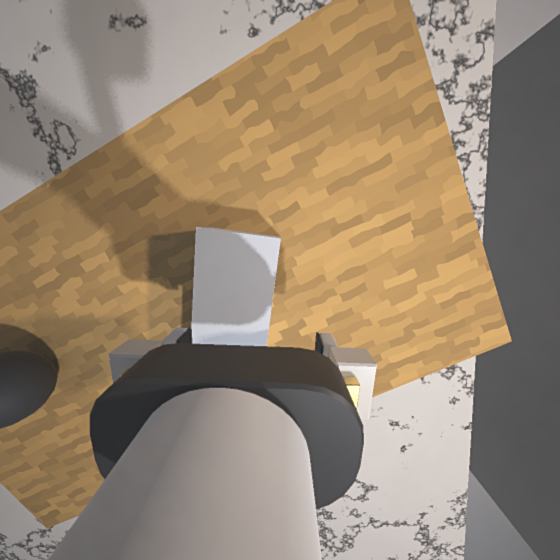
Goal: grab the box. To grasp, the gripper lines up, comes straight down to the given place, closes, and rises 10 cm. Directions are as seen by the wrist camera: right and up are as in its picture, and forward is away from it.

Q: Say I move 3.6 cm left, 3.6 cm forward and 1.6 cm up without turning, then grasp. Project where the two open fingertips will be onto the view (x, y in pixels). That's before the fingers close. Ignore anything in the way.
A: (167, 310) and (265, 313)

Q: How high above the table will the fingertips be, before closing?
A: 2.3 cm

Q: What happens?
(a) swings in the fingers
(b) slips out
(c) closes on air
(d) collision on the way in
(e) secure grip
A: d

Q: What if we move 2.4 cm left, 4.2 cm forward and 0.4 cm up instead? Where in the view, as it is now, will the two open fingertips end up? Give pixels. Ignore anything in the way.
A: (184, 322) and (279, 325)

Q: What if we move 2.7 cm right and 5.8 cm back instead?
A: (202, 381) and (405, 389)

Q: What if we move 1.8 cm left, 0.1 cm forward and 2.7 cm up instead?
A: (167, 301) and (288, 305)

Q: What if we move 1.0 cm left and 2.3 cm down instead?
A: (177, 375) and (299, 380)

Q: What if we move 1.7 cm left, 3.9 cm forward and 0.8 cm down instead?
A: (191, 337) and (287, 341)

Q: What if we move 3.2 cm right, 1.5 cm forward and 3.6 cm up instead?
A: (244, 286) and (354, 290)

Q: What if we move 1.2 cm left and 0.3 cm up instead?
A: (174, 337) and (296, 341)
